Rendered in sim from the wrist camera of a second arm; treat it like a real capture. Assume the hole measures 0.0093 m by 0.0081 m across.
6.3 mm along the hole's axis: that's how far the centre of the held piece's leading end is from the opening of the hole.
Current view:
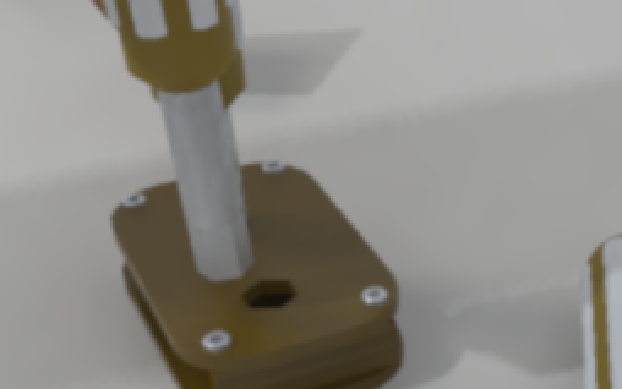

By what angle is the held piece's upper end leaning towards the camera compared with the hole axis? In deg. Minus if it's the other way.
2
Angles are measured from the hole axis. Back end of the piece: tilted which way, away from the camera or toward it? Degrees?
Toward the camera, 2°
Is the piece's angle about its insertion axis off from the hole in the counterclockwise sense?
Yes.
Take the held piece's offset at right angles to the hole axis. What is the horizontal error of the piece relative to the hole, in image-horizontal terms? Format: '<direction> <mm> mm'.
left 6.1 mm
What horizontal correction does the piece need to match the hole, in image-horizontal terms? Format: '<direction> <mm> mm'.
right 6.1 mm
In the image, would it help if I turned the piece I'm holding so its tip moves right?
No
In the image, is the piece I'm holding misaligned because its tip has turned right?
Yes
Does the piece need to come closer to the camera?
No.
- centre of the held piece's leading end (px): (226, 269)
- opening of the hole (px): (270, 293)
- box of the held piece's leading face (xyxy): [203, 256, 249, 281]
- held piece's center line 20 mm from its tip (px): (202, 154)
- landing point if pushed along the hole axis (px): (232, 303)
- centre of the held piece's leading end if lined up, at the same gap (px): (265, 259)
